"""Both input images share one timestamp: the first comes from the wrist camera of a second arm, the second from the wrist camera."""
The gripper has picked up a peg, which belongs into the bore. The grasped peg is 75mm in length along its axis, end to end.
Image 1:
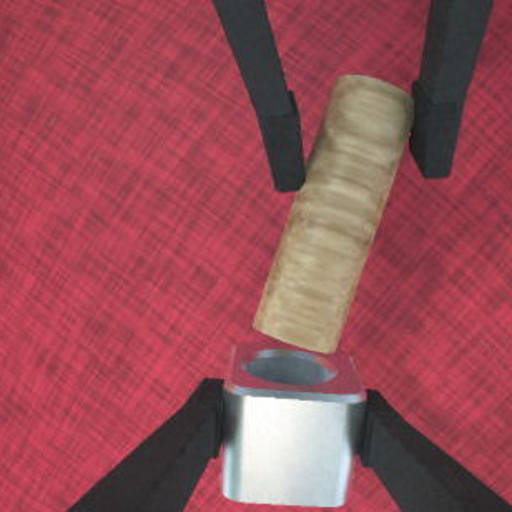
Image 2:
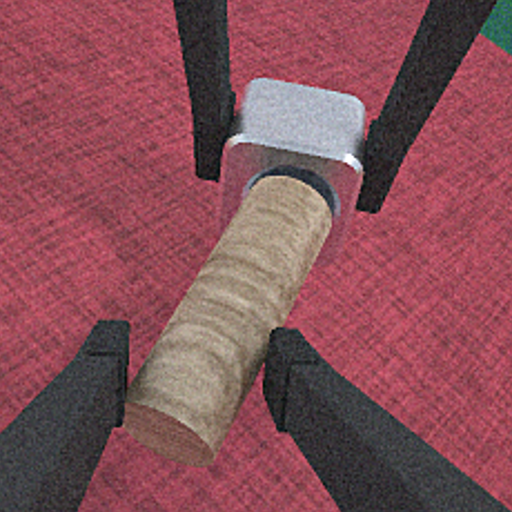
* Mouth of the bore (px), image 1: (288, 365)
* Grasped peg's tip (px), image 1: (293, 338)
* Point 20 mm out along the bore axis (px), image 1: (295, 302)
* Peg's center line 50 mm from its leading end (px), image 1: (349, 172)
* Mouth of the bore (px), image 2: (290, 206)
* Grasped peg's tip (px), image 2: (290, 210)
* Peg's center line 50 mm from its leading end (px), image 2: (213, 348)
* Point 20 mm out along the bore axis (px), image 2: (282, 250)
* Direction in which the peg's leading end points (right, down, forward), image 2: [0.44, -0.75, 0.49]
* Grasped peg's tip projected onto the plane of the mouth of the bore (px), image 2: (294, 186)
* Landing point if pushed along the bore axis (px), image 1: (290, 374)

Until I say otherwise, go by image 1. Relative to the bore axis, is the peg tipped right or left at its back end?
Right

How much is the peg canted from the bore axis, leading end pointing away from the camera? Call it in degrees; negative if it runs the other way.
-9

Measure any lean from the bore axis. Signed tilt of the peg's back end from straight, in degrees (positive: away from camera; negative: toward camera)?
+9°

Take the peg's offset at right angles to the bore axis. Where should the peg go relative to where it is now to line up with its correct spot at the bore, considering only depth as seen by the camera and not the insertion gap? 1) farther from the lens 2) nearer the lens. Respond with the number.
1

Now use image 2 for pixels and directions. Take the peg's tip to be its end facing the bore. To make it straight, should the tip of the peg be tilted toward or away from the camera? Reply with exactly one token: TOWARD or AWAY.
AWAY

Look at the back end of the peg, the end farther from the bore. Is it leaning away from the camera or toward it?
Away
